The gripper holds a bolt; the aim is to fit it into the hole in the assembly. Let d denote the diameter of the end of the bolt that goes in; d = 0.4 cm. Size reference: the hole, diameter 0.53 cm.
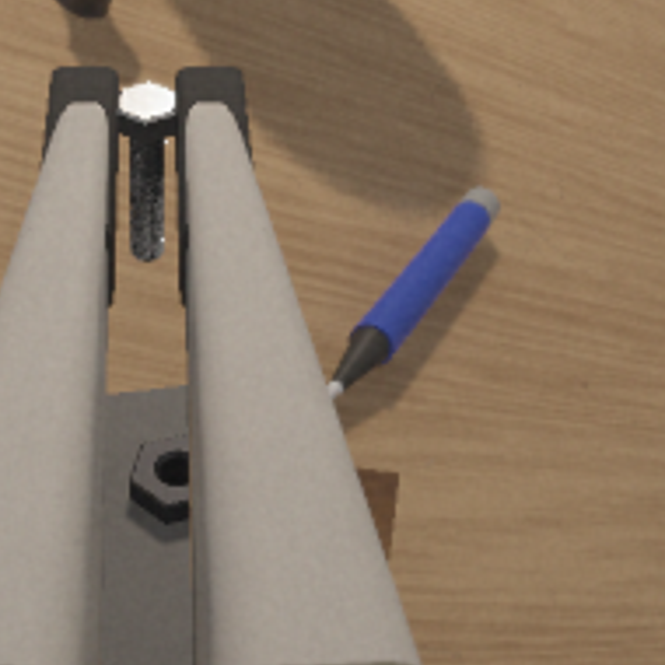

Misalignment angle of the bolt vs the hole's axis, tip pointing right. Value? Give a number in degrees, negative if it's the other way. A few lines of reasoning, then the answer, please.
Tip at [146, 251]
20 mm back along its center line: [146, 114]
If it were straight, that would be at [146, 110]
The difference has a component of 0.9 px right
At about 9.43 px/mm, that's 0.9 / 9.43 = 0.1 mm
Its rear end leans asin(0.1 / 20) = 0° that way
Answer: 0
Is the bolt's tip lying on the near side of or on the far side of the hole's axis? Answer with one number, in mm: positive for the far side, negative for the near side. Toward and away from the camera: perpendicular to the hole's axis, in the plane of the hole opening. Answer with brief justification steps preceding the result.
Tip at [146, 251], hole at [177, 468]
Gap along the axis ≈ 42.4 mm
Pushed straight in, it lands at [148, 476]
Its miss has a component of 7.8 px to the near side
Scale that way ≈ 5.51 px/mm
Offset = 7.8 / 5.51 = 1.4 mm
Answer: -1.4
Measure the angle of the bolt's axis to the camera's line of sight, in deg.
46°
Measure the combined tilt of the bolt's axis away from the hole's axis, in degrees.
2°
